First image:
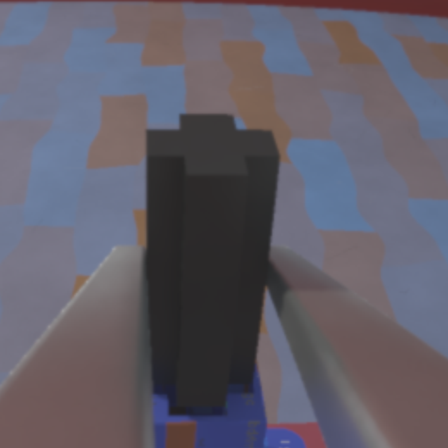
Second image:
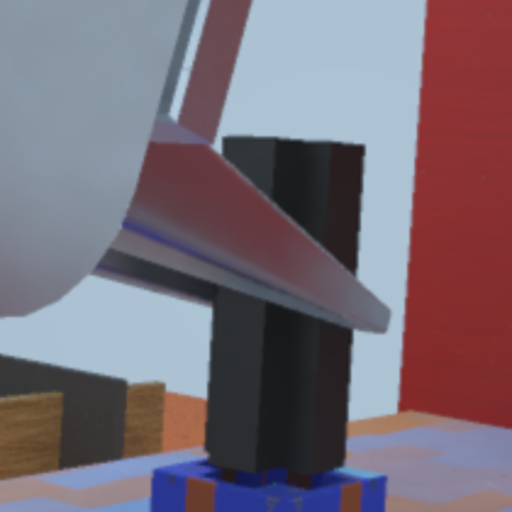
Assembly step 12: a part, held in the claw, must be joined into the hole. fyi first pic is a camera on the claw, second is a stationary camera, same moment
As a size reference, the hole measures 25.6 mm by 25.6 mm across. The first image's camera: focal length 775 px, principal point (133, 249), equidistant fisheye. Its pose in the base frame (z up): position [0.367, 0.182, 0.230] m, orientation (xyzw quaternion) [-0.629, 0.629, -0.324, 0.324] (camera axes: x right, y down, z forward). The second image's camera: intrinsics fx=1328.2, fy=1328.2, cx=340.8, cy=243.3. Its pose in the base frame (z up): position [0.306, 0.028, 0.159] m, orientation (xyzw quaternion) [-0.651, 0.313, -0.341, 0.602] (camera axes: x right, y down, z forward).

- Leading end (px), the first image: (198, 368)
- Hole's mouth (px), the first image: (194, 373)
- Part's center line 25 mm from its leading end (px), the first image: (203, 278)
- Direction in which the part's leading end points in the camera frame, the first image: [0.01, 0.81, 0.58]
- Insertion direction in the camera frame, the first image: [0.00, 0.81, 0.58]
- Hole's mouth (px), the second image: (271, 471)
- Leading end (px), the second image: (273, 459)
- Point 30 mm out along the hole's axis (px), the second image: (282, 301)
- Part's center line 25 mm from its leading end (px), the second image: (282, 317)
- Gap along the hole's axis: 2.3 mm
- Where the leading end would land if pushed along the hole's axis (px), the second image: (272, 472)
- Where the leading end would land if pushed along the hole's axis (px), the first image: (197, 375)

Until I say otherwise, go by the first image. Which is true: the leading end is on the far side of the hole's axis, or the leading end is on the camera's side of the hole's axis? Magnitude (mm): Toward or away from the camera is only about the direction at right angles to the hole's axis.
0.4 mm to the camera's side

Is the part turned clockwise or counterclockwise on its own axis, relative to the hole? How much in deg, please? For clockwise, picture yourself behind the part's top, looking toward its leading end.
0.0 degrees

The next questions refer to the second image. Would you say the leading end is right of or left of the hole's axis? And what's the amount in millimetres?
0.2 mm right
